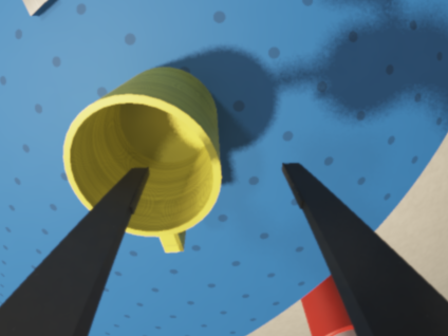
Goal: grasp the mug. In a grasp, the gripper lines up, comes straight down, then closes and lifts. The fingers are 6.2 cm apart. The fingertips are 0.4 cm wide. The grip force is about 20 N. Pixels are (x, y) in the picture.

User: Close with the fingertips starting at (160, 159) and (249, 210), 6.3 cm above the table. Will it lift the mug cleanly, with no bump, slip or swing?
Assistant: Yes
